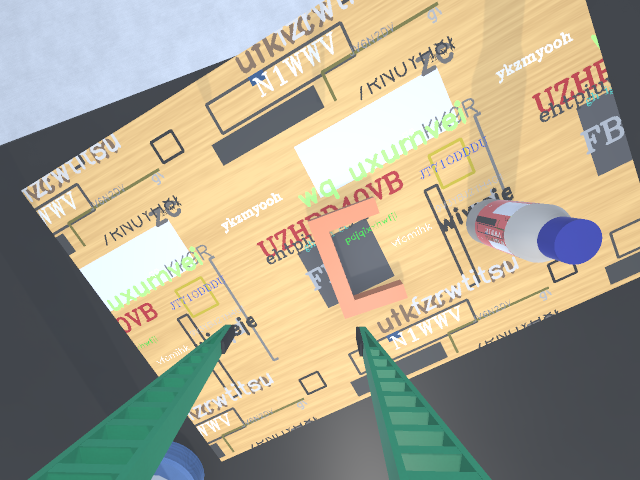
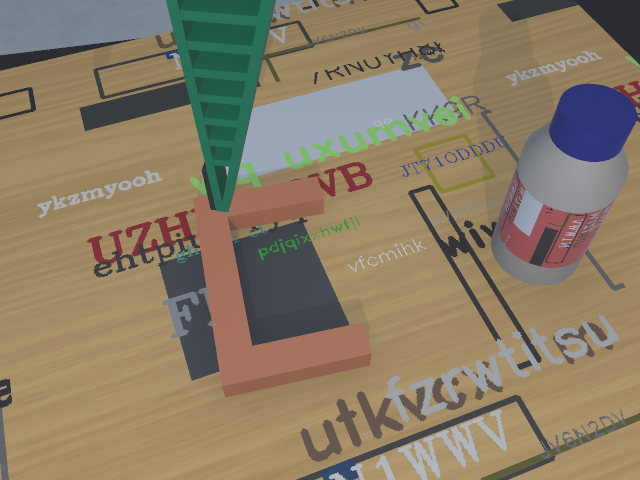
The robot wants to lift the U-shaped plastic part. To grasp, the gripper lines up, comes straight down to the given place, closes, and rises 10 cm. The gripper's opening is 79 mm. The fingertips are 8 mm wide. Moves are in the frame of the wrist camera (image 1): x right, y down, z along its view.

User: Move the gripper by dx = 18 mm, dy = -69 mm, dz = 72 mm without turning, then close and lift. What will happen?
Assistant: It's held firmly, and lifts cleanly.

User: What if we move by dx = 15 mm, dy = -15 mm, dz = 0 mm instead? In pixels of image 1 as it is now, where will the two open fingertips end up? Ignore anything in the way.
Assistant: (258, 307) and (379, 309)

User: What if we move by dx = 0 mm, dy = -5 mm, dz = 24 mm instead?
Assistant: (244, 312) and (351, 313)

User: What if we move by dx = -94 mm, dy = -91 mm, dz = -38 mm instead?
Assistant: (28, 177) and (181, 178)
